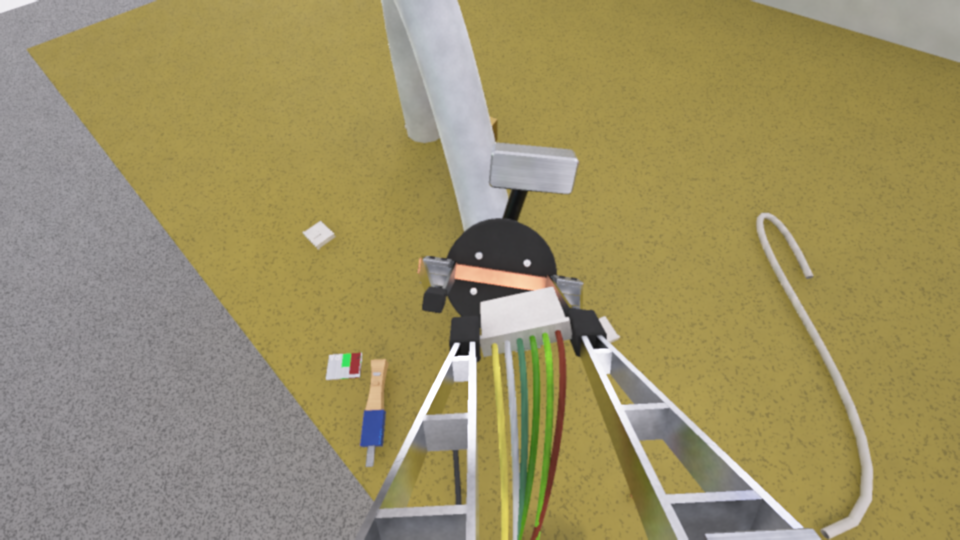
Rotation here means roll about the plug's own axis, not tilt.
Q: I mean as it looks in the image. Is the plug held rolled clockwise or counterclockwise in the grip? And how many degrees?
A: 11 degrees counterclockwise

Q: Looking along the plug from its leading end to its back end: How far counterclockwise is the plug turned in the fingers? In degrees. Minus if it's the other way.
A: -11

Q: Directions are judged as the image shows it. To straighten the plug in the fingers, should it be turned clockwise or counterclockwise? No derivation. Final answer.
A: Clockwise

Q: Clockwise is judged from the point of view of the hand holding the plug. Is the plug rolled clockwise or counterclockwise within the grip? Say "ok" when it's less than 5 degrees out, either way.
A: Counterclockwise
